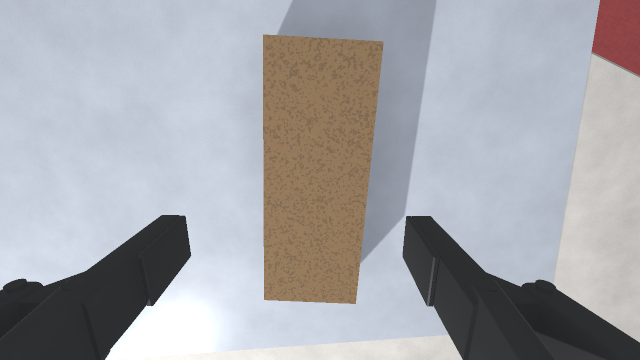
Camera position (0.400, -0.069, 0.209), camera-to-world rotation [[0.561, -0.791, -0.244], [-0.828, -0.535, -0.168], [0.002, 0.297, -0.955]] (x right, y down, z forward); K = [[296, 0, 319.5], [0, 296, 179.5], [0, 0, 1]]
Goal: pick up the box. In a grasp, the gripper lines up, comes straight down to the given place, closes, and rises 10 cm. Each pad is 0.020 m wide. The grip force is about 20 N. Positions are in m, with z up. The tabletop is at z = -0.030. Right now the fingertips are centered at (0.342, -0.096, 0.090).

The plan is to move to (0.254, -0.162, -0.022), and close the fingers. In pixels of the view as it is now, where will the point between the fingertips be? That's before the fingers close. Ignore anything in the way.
(313, 286)

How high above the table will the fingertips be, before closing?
0.008 m

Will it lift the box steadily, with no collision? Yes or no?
No

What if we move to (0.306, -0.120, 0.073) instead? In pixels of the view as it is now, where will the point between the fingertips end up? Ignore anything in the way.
(300, 293)

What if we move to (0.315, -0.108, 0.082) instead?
(289, 281)

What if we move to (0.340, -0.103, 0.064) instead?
(308, 223)

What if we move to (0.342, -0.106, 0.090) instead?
(314, 247)
